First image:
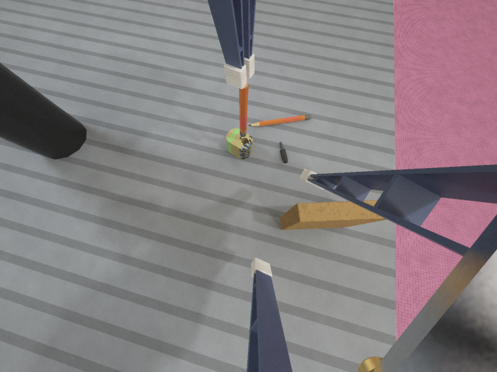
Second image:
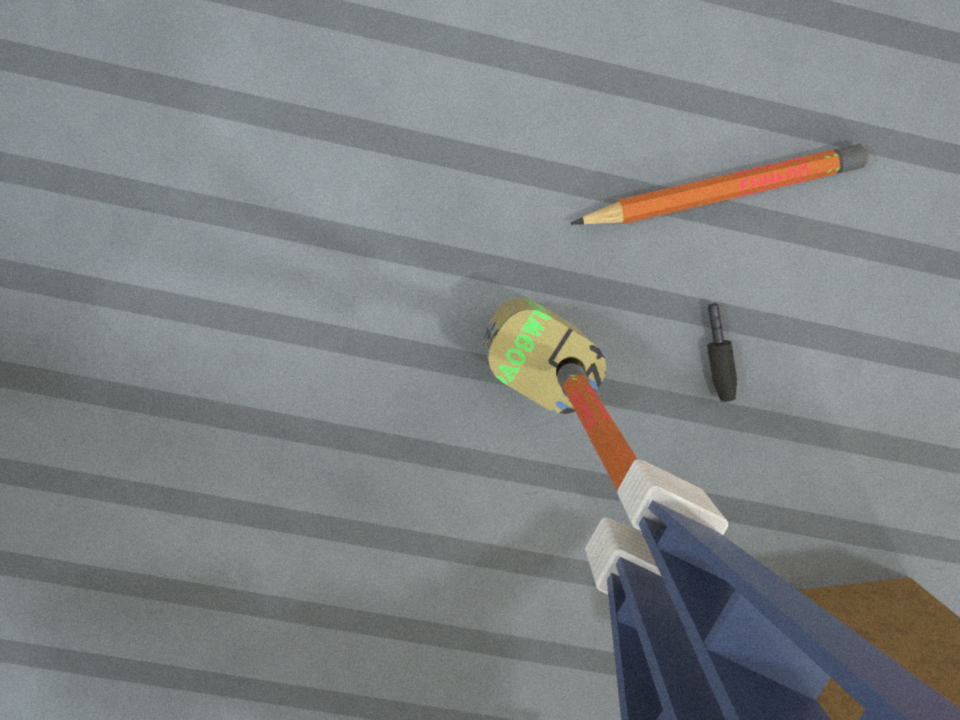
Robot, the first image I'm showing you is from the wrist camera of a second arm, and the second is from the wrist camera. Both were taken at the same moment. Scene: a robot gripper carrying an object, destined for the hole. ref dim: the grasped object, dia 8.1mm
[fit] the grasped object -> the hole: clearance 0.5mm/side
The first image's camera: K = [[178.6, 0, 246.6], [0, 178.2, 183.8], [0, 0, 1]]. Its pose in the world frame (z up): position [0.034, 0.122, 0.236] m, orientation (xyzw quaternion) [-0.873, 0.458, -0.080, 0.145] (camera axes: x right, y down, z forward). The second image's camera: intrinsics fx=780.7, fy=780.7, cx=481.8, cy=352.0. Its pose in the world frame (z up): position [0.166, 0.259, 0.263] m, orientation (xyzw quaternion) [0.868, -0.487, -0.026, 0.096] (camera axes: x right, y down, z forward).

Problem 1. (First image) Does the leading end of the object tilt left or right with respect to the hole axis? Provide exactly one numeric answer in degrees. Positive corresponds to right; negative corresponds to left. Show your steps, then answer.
Leading end at [243, 134]
50 mm back along its center line: [243, 109]
If it were straight, that would be at [242, 105]
The difference has a component of 1.0 px right
At about 1.0 px/mm, that's 1.0 / 1.0 = 1.0 mm
Its rear end leans asin(1.0 / 50) = 1° that way, so its leading end points left
Answer: -1
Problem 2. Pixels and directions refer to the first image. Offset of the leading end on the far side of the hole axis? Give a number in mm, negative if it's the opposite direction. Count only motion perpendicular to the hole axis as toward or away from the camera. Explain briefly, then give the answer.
The first image: leading end at [243, 134], hole at [244, 140]
The second image: leading end at [570, 375], hole at [570, 371]
Let g be the gap along the axis, d the offset away from the first image's camera, and s the offset to the right in the first image
s ≈ -2.0 mm
In the first image it looks 7.6 mm out along the axis: 0.54 g + 0.84 d + 0.01 s = 7.6
In the second image it looks 0.7 mm out along the axis: 0.27 g - 0.81 d + 0.52 s = 0.7
Solving: g = 11.5 mm, d = 1.7 mm
Answer: +1.7
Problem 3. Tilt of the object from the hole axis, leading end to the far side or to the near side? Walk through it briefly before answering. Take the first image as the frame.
If it were straight, the object would be seen about 35° from end-on
It's seen about 29° from end-on
Its rear end leans 35 - 29 = 6° to the near side, so its leading end points to the far side
Answer: Far side
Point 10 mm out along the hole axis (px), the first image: [244, 136]
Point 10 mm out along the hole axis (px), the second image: [576, 379]
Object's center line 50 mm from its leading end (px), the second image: [609, 444]
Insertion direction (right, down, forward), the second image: [-0.05, -0.19, 0.98]
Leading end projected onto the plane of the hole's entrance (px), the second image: [564, 367]
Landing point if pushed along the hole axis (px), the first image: [243, 139]
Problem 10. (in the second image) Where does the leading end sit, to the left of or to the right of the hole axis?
Left
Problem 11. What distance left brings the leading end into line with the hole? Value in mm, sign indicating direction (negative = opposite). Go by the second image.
-2.1
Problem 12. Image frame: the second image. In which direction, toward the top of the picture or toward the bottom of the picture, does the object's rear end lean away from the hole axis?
Down
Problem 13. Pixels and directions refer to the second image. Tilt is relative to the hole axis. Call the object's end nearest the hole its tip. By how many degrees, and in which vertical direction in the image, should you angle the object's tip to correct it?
6° down
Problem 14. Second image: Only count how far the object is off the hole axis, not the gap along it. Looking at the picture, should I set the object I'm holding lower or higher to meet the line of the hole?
lower
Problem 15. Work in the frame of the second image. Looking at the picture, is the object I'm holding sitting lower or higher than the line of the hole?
higher
